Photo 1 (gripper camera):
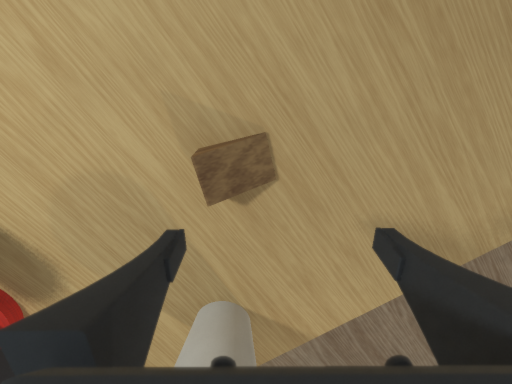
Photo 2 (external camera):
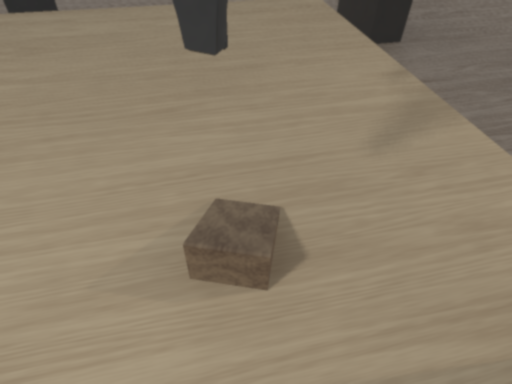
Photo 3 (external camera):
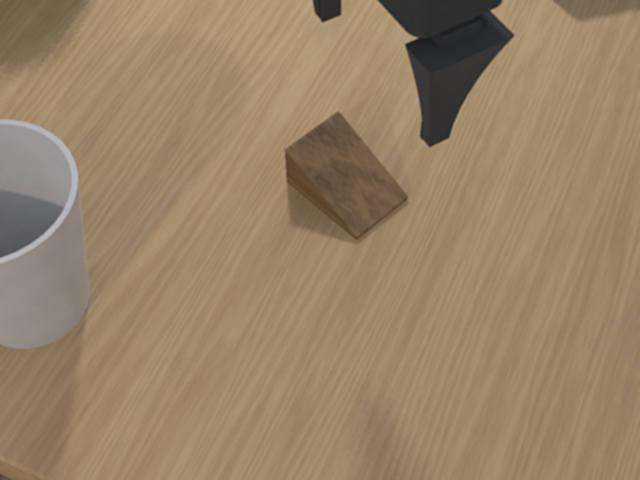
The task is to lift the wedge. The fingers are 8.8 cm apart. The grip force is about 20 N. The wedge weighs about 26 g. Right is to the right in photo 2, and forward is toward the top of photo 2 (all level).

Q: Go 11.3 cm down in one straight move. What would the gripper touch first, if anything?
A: The wedge
